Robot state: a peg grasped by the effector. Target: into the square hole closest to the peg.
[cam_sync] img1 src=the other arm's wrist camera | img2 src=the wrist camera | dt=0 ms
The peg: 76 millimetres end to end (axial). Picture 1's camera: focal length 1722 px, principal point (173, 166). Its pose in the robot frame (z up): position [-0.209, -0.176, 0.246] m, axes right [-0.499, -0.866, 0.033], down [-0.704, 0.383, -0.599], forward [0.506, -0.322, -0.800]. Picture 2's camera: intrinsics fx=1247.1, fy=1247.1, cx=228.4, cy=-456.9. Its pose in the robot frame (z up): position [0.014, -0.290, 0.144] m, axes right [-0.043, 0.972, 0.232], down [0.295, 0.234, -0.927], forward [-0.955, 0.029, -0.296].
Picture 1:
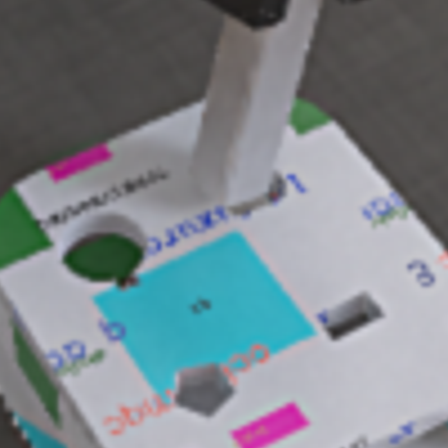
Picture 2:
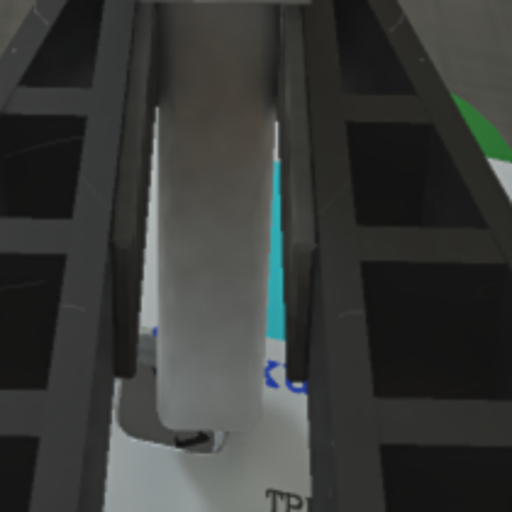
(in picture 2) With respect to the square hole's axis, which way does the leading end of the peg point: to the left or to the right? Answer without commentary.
Right

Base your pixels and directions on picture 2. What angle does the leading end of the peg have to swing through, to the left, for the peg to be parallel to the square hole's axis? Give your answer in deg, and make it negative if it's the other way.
11

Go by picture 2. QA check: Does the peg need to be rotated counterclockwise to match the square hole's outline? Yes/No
No

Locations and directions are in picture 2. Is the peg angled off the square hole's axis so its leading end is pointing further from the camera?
Yes
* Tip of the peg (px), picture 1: (228, 180)
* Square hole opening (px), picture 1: (244, 182)
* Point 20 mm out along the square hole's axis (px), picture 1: (248, 96)
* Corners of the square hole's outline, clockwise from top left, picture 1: (199, 173), (255, 148), (290, 191), (233, 218)
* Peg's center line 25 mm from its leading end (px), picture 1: (260, 56)
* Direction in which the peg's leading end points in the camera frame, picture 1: [-0.17, 0.73, 0.67]
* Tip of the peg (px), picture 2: (210, 377)
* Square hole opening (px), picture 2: (174, 388)
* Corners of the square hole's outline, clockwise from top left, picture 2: (130, 327), (229, 349), (222, 455), (115, 431)
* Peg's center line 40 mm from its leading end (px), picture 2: (217, 67)
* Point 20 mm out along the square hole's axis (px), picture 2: (220, 247)
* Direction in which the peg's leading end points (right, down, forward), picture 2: [-0.02, 0.92, 0.38]
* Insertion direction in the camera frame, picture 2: [-0.23, 0.90, 0.36]
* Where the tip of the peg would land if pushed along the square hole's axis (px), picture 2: (205, 394)
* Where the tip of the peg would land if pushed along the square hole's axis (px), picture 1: (228, 190)

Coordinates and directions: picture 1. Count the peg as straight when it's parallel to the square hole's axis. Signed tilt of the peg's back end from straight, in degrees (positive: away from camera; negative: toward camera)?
+8°

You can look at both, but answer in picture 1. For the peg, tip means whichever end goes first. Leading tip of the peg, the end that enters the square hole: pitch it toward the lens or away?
Away

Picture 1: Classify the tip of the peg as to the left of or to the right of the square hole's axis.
Left

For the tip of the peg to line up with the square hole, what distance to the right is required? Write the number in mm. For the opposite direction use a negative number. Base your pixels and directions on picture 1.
2.5
